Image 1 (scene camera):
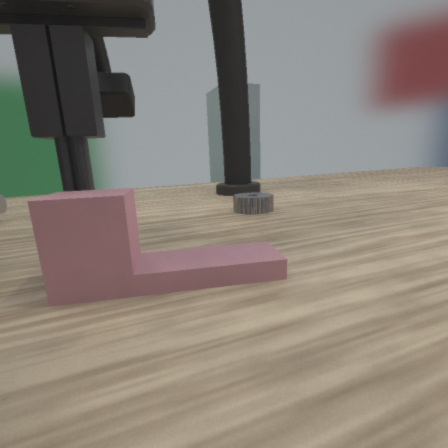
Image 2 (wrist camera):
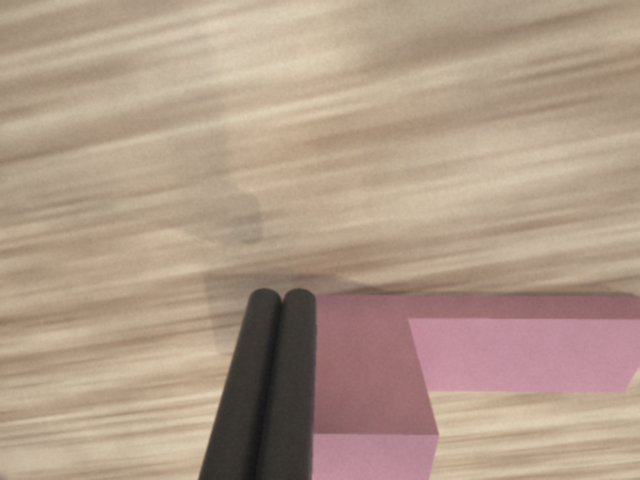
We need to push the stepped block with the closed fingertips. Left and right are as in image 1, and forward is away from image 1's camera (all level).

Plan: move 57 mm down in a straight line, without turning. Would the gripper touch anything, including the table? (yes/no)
yes
